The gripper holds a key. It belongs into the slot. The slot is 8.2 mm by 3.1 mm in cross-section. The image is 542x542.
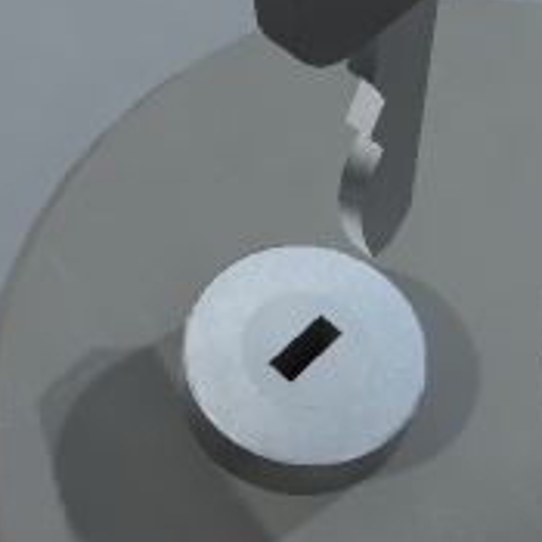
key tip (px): [370, 243]
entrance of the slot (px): [305, 348]
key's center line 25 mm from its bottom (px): [389, 58]
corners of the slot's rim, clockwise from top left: [268, 363], [320, 314], [343, 333], [290, 383]
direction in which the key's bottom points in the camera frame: [0.00, 0.59, 0.81]
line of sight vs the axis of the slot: 28°

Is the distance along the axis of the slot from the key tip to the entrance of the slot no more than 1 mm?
no
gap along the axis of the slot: 20 mm
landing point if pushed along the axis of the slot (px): [343, 342]

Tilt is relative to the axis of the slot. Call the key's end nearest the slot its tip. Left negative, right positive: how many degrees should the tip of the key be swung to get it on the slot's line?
-6°

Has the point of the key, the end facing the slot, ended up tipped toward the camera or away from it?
Toward the camera

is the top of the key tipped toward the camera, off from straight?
no

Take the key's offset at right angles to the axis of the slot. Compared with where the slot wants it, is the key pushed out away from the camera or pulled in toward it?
Pushed out

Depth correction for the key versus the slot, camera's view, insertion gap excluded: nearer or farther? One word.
nearer
